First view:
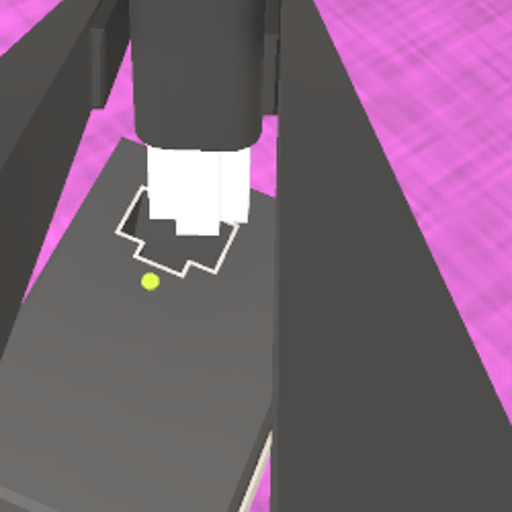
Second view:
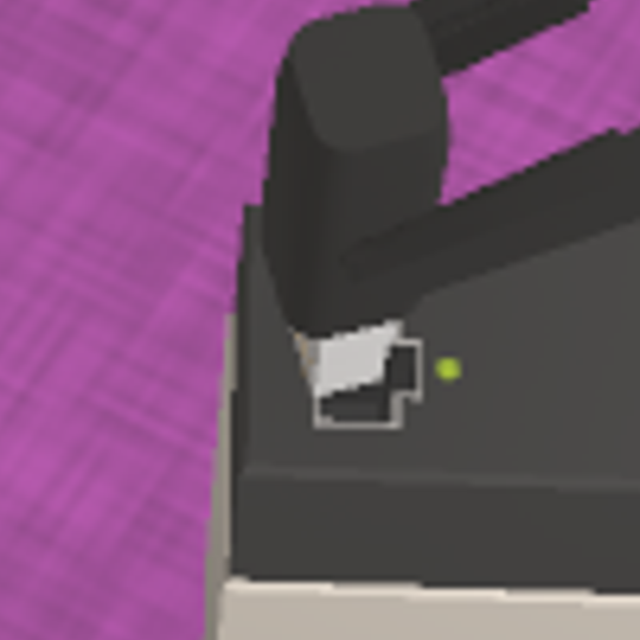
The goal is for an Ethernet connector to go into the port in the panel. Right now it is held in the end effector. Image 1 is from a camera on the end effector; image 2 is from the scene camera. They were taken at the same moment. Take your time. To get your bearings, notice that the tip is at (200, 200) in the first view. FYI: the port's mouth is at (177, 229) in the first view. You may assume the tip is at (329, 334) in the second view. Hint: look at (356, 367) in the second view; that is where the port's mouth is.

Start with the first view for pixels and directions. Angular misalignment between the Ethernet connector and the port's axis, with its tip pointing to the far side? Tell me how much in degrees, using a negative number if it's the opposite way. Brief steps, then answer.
If it were straight, the Ethernet connector would be seen about 39° from end-on
It's seen about 42° from end-on
Its top leans 42 - 39 = 3° to the far side, so its tip points to the near side
So: -3
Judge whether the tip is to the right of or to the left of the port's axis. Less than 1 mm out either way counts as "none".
right
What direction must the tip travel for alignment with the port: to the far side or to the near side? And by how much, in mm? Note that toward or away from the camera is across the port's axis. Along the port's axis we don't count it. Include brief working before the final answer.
The first view: tip at (200, 200), port at (177, 229)
The second view: tip at (329, 334), port at (356, 367)
Let g be the gap along the axis, d the offset away from the first view's camera, and s the offset to the right in the first view
s ≈ 1.9 mm
In the first view it looks 3.8 mm out along the axis: 0.61 g + 0.79 d - 0.01 s = 3.8
In the second view it looks 2.7 mm out along the axis: 0.57 g - 0.24 d + 0.79 s = 2.7
Solving: g = 3.1 mm, d = 2.4 mm
So: 2.4 mm to the near side
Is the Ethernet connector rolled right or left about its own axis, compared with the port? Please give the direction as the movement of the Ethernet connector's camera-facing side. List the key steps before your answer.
Across its tip, its midline runs from (152, 199) to (248, 202)
Matched to the port, that would run from (155, 188) to (246, 213)
So it's rolled about 18° right
So: right
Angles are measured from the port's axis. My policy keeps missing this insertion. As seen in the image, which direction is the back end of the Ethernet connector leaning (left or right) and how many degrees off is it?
Left, 9 degrees
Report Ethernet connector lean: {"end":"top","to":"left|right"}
{"end":"top","to":"left"}
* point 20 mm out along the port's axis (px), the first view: (203, 119)
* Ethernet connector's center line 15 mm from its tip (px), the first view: (200, 111)
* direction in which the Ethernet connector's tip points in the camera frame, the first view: [-0.03, 0.77, 0.63]
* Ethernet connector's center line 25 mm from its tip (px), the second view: (347, 213)
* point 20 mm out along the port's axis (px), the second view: (372, 241)
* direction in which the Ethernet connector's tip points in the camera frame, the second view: [0.00, 0.29, 0.96]
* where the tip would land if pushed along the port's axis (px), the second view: (327, 354)
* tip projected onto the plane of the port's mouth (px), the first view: (196, 217)
